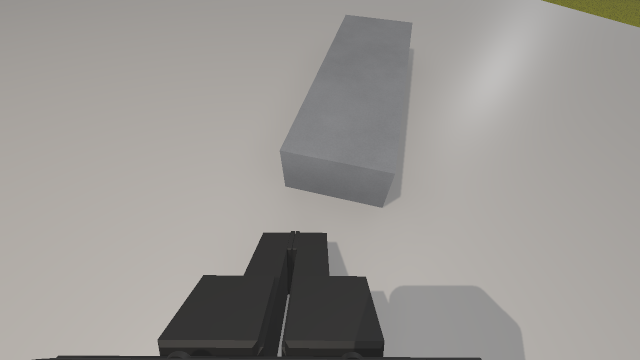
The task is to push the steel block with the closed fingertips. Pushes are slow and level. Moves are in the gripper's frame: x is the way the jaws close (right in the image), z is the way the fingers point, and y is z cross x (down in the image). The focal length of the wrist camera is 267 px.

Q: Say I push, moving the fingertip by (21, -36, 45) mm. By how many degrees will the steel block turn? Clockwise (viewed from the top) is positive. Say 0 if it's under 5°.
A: 0
